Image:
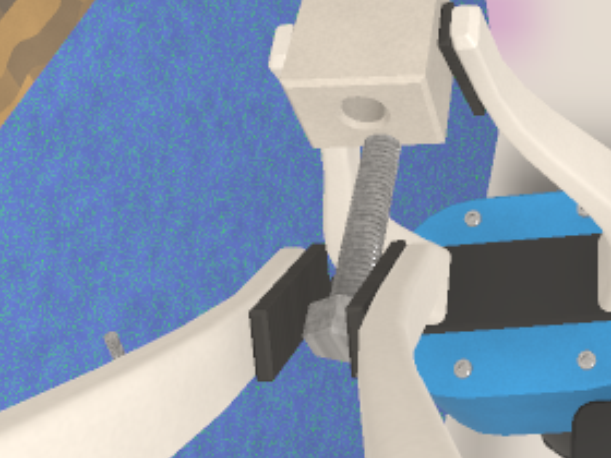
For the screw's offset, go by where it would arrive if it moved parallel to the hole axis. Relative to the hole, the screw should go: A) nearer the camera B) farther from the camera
B
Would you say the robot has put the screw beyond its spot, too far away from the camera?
No
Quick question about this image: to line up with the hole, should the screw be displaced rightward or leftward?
It should be displaced leftward.
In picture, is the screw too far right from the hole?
Yes
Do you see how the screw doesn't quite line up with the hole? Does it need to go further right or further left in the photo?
It needs to go further left.
